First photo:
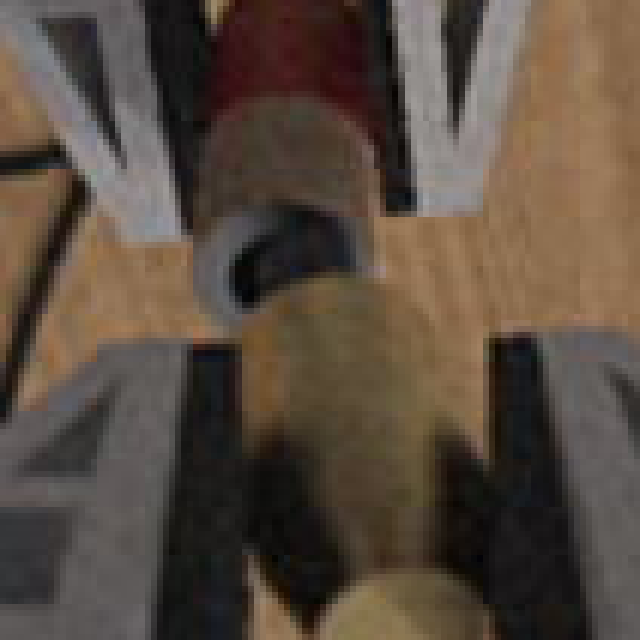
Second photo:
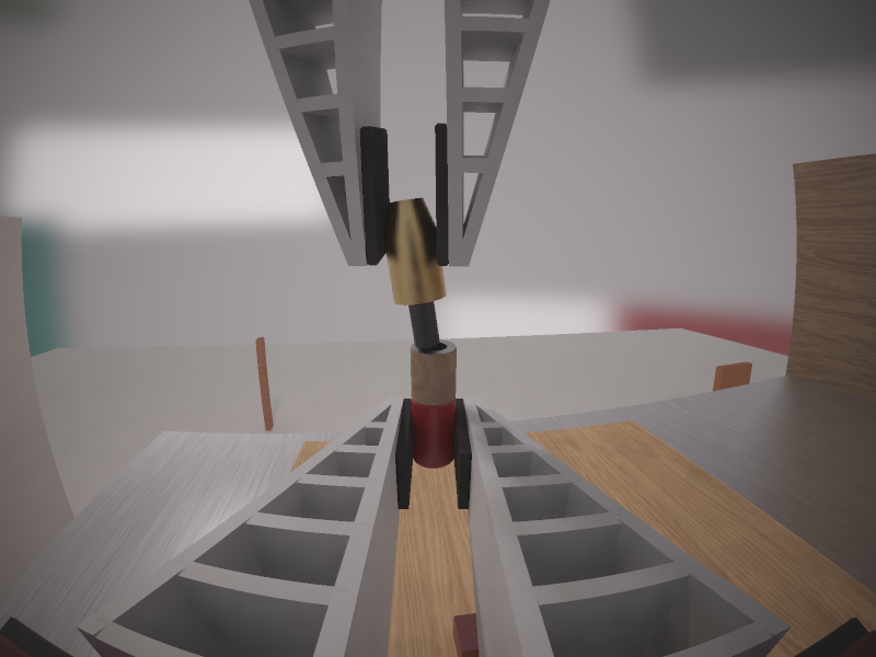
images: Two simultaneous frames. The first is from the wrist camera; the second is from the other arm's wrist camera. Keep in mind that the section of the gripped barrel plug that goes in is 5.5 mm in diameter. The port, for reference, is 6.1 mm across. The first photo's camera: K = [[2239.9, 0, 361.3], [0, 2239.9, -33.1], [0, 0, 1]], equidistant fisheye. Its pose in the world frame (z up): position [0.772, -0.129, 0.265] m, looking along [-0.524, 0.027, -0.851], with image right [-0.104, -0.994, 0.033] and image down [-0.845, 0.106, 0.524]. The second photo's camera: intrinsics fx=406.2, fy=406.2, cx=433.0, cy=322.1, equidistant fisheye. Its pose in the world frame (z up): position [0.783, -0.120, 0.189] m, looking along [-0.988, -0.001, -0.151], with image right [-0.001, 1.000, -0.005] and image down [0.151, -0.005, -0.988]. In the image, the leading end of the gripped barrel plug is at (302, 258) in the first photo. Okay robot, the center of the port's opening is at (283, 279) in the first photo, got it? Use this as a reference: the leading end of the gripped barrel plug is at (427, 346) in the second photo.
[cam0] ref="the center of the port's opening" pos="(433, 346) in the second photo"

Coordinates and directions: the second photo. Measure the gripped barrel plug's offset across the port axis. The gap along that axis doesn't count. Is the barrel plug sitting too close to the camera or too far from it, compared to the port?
Too close
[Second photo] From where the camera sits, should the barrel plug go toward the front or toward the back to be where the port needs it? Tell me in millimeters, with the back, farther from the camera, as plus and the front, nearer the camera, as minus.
+1 mm
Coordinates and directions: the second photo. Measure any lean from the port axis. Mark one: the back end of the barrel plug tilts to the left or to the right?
left
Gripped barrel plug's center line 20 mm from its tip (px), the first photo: (359, 475)
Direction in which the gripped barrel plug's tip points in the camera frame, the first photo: [-0.16, -0.40, 0.90]
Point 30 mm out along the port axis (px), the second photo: (433, 208)
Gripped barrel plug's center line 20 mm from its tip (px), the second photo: (413, 256)
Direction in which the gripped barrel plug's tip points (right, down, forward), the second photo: [0.14, 0.95, 0.27]
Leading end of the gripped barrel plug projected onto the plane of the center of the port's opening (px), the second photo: (427, 348)
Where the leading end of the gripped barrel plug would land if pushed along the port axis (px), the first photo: (302, 254)
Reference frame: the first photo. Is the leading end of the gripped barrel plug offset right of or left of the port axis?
Right
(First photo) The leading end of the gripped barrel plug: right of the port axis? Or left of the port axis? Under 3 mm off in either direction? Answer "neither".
neither
